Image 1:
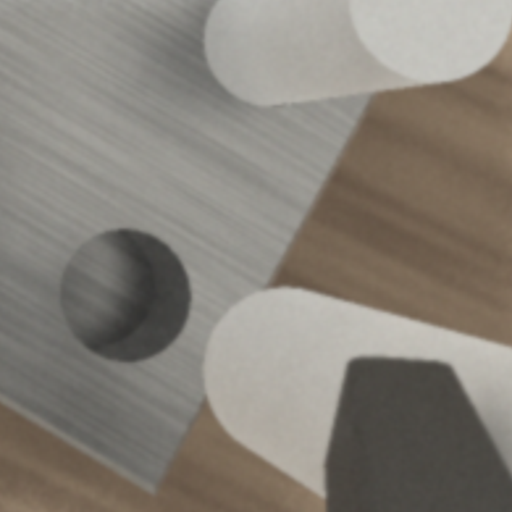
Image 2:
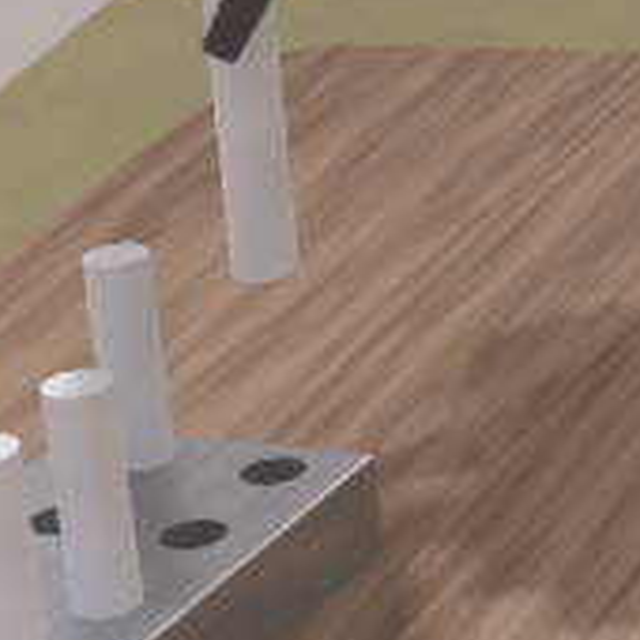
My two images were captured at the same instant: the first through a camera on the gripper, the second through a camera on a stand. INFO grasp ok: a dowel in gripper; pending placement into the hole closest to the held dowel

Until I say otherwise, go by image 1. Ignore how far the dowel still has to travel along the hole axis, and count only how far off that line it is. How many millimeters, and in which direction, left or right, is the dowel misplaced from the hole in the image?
3.4 mm, right
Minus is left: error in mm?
3.4 mm
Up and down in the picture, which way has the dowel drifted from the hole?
Down
